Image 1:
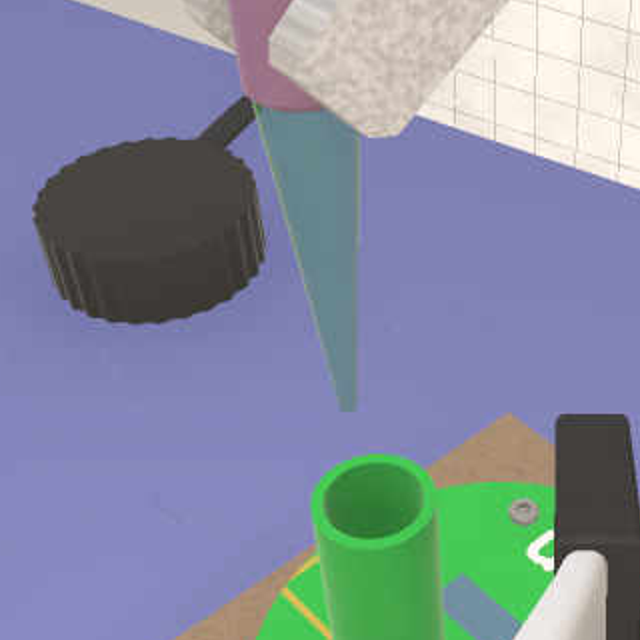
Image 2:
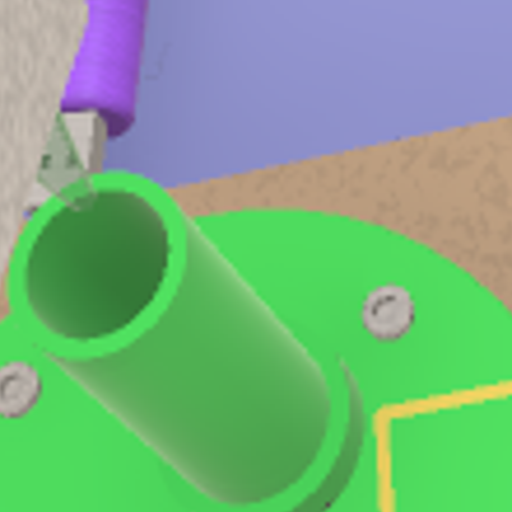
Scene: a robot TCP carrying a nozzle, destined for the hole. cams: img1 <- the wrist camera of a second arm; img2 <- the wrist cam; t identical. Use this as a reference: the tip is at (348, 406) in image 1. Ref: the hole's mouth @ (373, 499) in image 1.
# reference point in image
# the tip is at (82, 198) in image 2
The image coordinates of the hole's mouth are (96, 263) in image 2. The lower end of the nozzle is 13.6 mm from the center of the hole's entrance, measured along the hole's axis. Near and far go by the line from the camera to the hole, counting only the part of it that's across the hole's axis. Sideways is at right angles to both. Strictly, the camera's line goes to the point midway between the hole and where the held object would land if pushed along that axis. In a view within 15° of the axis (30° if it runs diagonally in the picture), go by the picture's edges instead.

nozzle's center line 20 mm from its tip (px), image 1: (329, 267)
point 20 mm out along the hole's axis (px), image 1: (361, 386)
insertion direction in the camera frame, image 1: [-0.03, 0.75, 0.66]
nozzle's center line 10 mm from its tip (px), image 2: (46, 152)
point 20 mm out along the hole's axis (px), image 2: (5, 171)
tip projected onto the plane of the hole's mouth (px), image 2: (140, 259)
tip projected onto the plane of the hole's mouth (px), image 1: (357, 481)
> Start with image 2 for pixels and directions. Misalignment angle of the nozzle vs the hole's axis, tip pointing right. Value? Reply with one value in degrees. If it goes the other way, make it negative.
-2
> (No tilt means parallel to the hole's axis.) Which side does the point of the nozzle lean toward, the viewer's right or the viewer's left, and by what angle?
The viewer's left, 2°
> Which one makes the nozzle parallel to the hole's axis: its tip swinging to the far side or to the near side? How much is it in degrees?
5° to the near side
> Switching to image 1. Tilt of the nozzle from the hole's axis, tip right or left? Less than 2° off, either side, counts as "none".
none
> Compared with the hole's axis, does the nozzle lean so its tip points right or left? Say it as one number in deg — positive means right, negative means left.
1
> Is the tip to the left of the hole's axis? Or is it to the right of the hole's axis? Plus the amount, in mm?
1.8 mm left
